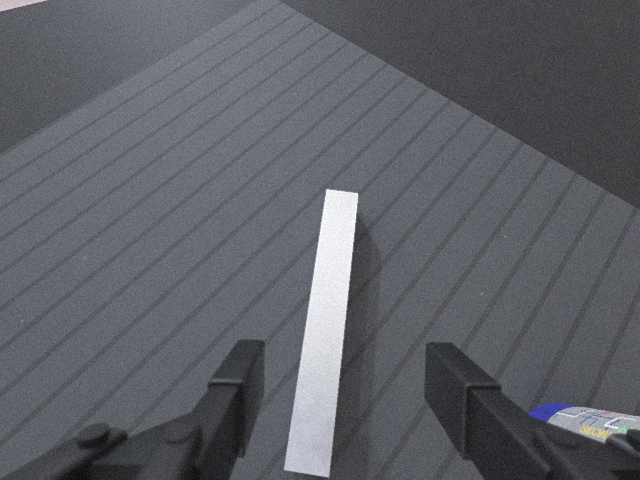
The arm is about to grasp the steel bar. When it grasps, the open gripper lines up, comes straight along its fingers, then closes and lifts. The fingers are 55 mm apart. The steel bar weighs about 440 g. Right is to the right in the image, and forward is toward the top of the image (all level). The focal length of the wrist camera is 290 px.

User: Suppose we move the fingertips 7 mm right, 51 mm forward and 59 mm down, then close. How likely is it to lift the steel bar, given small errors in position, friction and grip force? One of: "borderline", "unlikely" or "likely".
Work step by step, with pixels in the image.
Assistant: Open fingertips: (299, 272) and (391, 274)
Their height above the table: 8 mm
Way in: clear.
The fingers overlap it by 17 mm from their tips.
Width at the pads: 23 mm
Once gripped, the pads press on it head-on.
Weight: about 440 g
Center of mass: (327, 310)
The pads can hold that.
Answer: likely

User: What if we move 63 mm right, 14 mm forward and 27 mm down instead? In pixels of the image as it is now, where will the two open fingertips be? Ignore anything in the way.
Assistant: (417, 334) and (539, 335)

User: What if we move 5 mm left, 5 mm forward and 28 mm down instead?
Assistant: (264, 353) and (389, 355)

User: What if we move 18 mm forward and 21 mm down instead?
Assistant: (275, 321) and (401, 323)

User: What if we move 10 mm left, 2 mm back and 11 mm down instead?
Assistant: (243, 374) and (390, 376)

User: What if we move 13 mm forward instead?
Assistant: (267, 328) and (419, 330)

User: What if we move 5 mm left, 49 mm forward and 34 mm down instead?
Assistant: (273, 263) and (379, 265)

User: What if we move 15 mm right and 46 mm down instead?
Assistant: (311, 366) and (422, 367)
